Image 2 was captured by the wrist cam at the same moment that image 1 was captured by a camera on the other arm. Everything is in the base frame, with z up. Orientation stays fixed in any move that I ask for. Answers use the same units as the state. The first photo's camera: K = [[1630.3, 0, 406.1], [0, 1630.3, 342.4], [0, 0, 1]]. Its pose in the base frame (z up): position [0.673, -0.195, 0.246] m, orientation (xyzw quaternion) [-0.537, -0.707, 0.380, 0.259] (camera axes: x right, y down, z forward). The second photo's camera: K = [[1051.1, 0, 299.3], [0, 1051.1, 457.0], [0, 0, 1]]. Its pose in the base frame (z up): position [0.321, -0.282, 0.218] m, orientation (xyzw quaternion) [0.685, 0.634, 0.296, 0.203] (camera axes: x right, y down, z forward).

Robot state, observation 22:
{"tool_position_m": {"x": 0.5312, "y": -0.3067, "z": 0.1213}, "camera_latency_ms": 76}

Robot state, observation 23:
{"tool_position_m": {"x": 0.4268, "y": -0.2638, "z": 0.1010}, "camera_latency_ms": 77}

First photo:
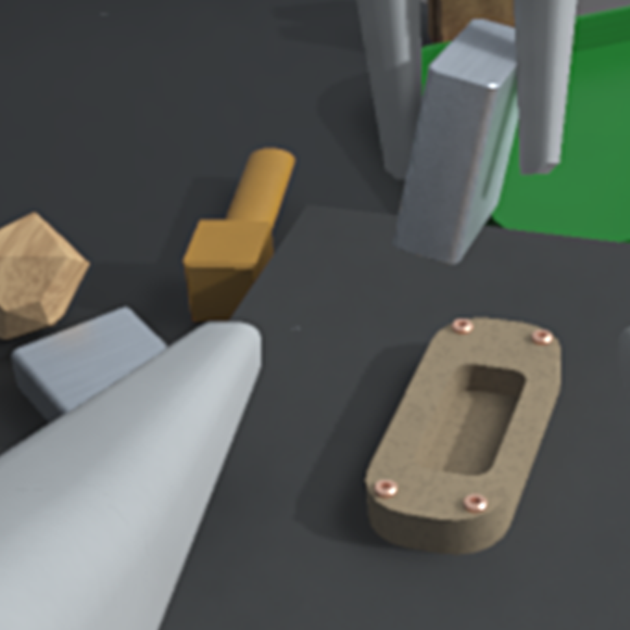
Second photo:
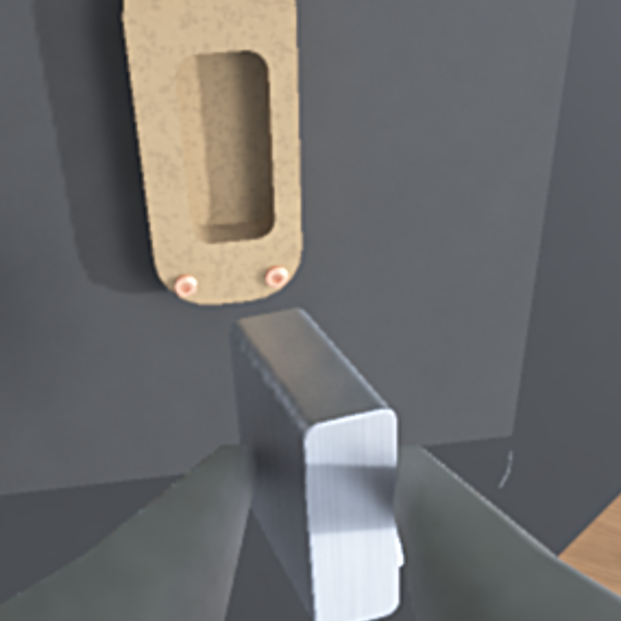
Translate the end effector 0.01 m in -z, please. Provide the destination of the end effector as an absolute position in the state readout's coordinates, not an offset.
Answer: {"x": 0.4268, "y": -0.2638, "z": 0.0910}
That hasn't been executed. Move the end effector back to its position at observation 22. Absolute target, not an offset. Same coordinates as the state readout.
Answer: {"x": 0.5312, "y": -0.3067, "z": 0.1213}
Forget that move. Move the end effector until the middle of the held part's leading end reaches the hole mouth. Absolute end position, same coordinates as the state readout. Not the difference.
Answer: {"x": 0.4107, "y": -0.2644, "z": 0.0430}
